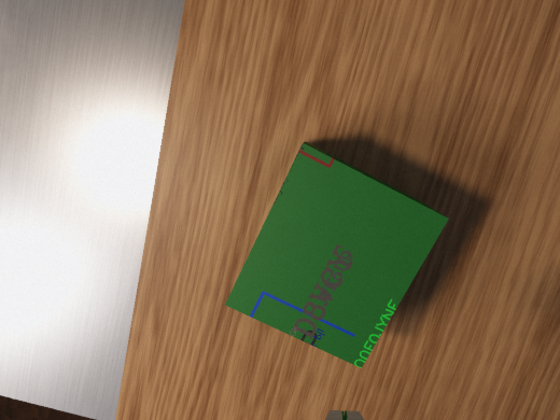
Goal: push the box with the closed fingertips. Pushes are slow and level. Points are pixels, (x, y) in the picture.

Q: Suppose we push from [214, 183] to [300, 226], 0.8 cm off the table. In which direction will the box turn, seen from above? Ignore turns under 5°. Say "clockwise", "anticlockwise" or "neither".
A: neither
